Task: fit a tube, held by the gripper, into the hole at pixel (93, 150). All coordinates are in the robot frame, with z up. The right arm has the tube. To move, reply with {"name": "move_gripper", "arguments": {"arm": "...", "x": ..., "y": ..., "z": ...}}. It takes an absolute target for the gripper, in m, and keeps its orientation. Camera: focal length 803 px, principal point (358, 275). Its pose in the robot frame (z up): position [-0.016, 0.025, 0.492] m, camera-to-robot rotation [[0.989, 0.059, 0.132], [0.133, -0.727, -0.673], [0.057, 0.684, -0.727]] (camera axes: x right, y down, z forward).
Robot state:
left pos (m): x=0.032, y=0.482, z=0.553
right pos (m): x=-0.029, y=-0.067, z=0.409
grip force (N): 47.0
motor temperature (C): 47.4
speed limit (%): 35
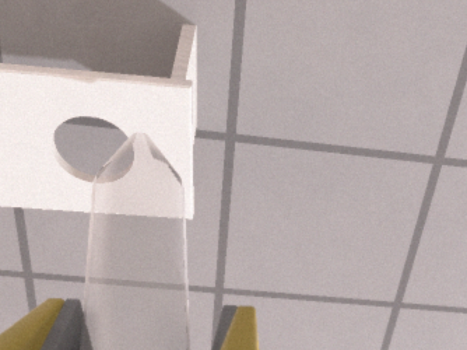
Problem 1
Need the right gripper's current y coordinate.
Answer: -0.067 m
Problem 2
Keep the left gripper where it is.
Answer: {"name": "move_gripper", "arguments": {"arm": "left", "x": 0.032, "y": 0.482, "z": 0.553}}
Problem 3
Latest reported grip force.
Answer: 47.0 N
